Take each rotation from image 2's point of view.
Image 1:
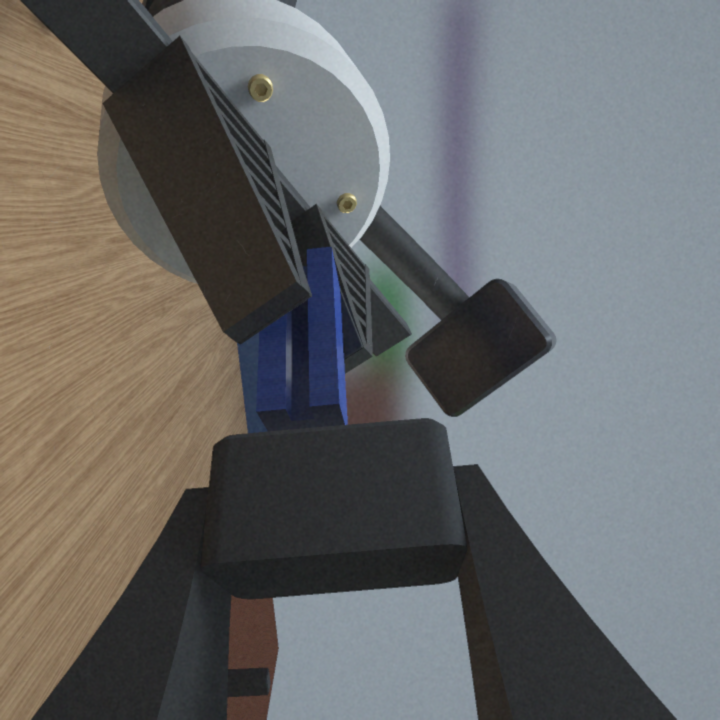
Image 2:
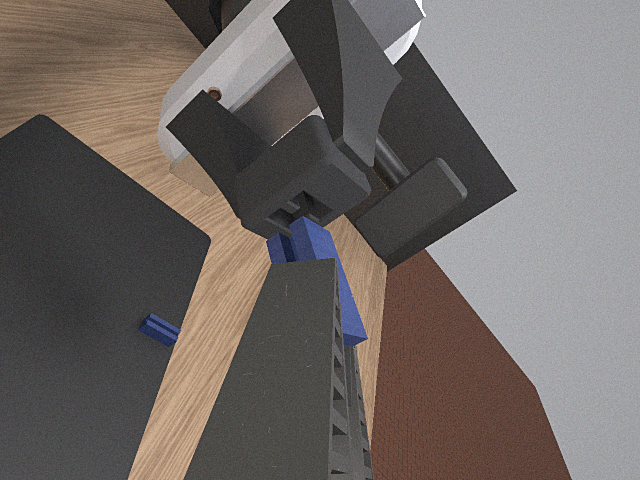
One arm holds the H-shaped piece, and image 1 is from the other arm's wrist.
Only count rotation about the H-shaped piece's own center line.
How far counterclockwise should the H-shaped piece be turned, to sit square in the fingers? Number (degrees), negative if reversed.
-25
